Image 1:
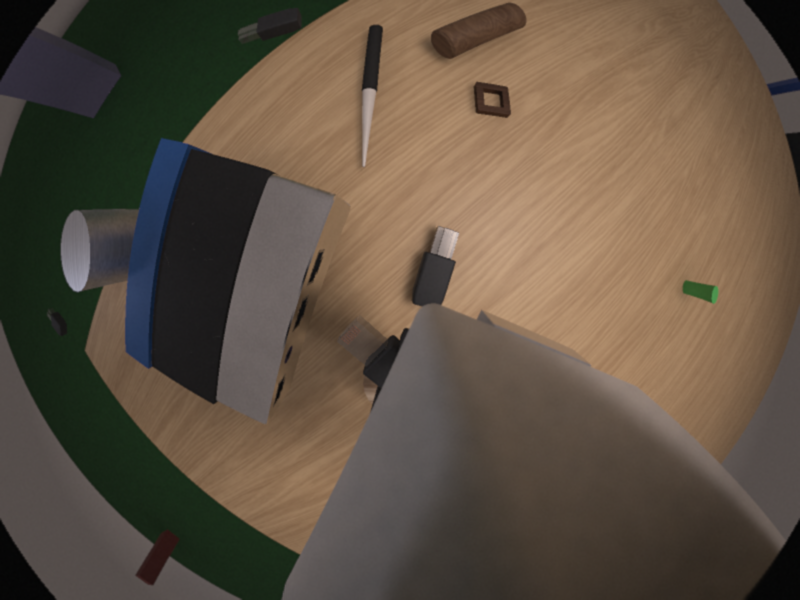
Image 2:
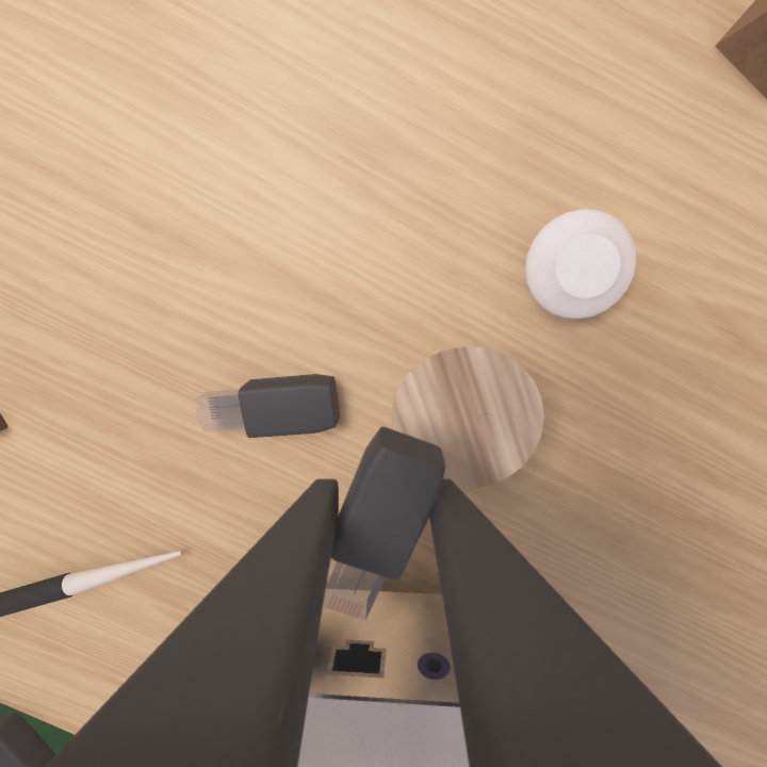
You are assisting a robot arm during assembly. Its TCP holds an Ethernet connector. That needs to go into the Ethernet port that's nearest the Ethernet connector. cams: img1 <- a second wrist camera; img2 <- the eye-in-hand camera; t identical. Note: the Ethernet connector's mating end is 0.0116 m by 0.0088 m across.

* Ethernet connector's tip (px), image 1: (348, 327)
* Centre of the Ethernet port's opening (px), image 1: (300, 313)
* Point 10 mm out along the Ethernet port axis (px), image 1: (323, 322)
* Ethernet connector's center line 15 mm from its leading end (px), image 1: (377, 353)
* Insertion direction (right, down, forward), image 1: [-0.92, -0.37, -0.10]
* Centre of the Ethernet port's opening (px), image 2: (357, 661)
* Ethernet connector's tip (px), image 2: (342, 603)
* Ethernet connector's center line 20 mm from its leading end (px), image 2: (372, 535)
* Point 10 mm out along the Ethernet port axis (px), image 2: (356, 628)
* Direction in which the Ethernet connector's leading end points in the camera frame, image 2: [-0.36, 0.89, 0.29]
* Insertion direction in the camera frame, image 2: [0.00, 0.96, 0.28]
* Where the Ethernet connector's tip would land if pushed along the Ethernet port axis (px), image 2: (344, 669)
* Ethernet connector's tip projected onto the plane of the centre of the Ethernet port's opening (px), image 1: (300, 308)
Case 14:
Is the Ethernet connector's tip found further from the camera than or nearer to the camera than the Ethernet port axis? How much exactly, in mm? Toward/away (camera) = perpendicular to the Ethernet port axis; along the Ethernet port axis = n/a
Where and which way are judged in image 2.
2.4 mm nearer
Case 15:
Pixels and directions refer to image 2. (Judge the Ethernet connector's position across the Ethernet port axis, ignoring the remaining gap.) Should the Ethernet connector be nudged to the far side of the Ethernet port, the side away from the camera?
Yes
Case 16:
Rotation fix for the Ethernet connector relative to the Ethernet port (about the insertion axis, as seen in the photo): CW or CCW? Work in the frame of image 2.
CW
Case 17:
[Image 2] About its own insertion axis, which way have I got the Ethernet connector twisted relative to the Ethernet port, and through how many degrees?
Counterclockwise, through 4 degrees.
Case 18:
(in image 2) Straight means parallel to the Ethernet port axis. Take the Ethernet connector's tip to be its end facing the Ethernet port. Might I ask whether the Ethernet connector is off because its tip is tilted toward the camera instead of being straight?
No
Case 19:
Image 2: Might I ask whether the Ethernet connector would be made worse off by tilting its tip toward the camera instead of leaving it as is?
No
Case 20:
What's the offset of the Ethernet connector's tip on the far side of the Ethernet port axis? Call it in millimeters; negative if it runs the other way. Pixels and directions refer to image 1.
-3.6
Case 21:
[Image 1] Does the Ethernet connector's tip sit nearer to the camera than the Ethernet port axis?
Yes
